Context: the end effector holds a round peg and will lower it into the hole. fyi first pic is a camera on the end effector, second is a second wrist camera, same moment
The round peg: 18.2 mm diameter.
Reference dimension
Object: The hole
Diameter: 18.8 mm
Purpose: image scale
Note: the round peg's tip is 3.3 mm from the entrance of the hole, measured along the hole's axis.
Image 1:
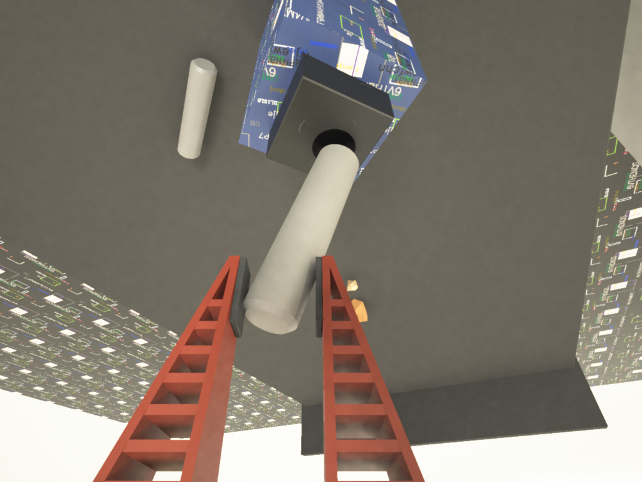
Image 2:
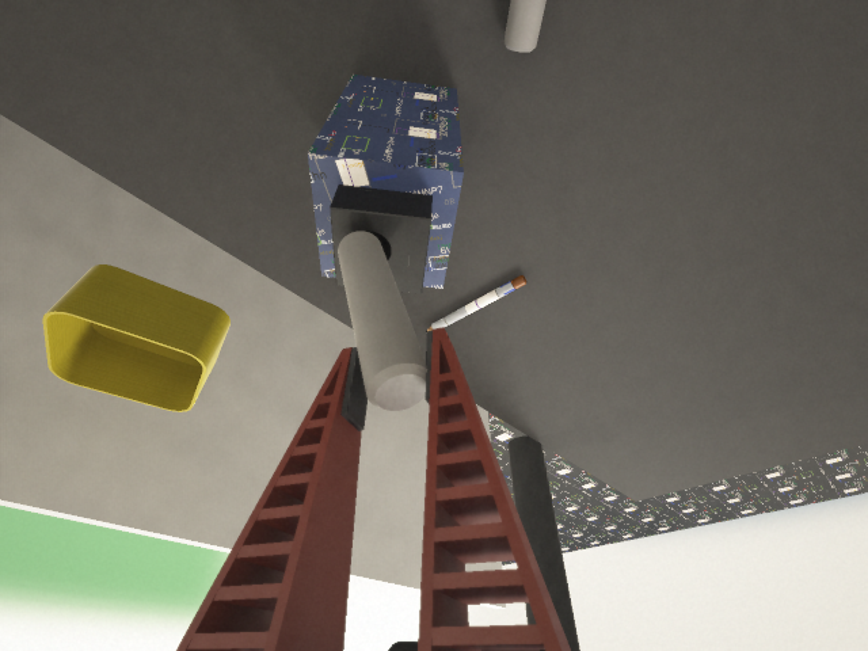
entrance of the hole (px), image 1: [333, 148]
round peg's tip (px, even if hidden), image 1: [339, 159]
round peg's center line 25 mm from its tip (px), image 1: [322, 198]
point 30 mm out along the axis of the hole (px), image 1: [336, 196]
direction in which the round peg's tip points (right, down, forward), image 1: [0.31, -0.74, 0.59]
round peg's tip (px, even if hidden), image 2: [359, 249]
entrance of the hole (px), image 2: [369, 249]
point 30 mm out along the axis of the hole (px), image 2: [359, 296]
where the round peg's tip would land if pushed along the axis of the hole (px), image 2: [360, 244]
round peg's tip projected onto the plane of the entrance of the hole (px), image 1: [339, 154]
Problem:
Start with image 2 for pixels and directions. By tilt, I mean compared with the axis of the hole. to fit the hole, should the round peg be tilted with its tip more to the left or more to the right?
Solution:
right
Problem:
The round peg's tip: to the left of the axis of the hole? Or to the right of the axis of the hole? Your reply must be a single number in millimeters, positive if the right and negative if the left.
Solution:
-4.1
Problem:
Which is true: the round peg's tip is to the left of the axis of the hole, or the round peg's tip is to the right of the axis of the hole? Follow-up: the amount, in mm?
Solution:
4.1 mm left
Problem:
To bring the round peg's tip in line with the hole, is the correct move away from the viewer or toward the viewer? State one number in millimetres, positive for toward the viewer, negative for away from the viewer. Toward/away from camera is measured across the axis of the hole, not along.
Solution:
-1.4
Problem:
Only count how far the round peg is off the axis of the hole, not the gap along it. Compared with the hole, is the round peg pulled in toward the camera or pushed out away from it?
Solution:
Pulled in
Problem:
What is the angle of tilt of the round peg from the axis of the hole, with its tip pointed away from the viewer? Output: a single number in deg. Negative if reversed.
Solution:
11
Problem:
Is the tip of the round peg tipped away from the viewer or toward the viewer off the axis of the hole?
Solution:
away
